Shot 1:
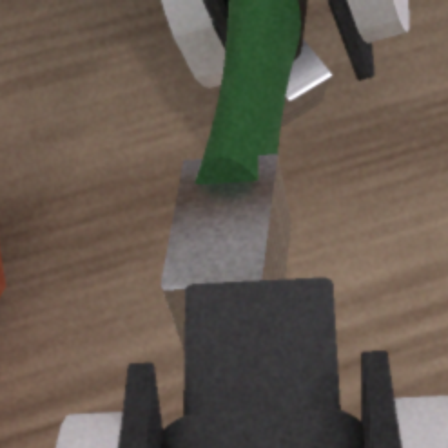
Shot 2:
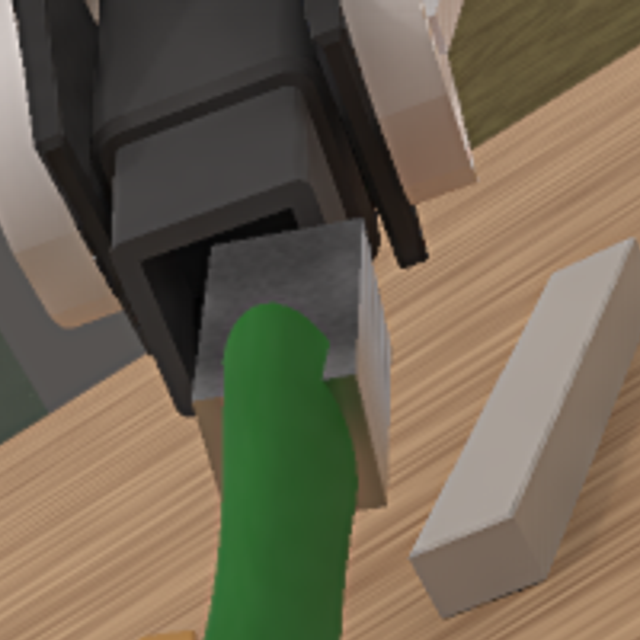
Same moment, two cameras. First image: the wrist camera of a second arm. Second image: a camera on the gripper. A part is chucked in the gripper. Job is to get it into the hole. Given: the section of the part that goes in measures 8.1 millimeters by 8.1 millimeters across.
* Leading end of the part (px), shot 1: [220, 319]
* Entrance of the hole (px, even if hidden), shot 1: [261, 324]
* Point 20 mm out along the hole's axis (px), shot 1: [257, 139]
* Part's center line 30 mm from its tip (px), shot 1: [256, 71]
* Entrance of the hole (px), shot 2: [242, 303]
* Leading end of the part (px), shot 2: [303, 293]
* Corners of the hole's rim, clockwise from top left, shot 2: [139, 261], [291, 207], [342, 344], [195, 393]
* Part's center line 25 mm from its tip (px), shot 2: [280, 595]
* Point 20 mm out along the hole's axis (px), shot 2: [252, 502]
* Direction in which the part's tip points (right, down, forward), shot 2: [0.10, -0.71, 0.69]
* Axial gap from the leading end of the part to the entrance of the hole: 1 mm
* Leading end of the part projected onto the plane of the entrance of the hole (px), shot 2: [302, 286]
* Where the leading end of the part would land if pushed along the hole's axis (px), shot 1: [220, 327]

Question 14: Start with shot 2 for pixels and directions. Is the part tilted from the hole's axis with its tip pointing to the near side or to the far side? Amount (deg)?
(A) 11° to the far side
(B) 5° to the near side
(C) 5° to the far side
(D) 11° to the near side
B

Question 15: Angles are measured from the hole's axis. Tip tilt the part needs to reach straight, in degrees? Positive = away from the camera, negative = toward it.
+5°

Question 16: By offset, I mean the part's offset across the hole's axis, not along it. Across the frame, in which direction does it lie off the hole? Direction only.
right

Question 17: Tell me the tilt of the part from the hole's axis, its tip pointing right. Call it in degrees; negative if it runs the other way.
+5

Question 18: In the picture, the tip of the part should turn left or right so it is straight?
left

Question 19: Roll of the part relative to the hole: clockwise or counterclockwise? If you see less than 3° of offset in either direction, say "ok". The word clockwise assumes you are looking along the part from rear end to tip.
Clockwise

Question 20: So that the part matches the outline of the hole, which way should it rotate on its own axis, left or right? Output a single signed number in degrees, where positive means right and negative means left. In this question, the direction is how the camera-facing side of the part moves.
-7

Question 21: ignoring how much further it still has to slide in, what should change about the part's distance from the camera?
make it farther

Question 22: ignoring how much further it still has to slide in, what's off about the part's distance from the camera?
it's too close
